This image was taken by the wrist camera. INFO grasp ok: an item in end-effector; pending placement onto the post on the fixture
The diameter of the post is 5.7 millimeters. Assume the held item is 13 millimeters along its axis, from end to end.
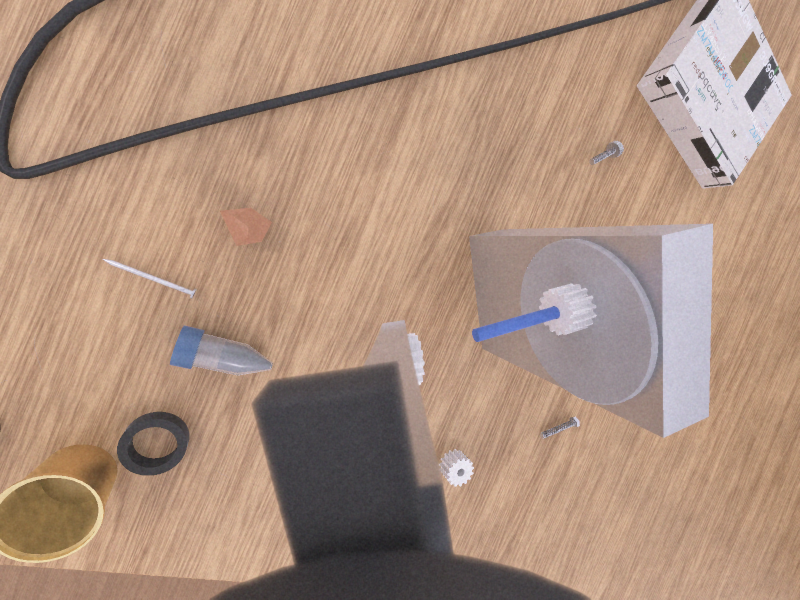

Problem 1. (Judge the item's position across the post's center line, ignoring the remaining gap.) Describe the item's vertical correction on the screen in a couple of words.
Move it up

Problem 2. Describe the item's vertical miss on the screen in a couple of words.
Too far down

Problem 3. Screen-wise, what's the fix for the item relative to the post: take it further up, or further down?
Take it further up on the screen.

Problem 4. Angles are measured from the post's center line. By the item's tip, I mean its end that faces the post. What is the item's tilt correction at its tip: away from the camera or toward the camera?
The tip needs 2.7° away from the camera.

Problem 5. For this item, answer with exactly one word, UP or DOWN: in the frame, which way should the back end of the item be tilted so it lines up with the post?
DOWN

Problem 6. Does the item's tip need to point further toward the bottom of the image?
No

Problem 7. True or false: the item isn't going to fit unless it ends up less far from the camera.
True

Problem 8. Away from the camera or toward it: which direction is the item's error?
Away from the camera.
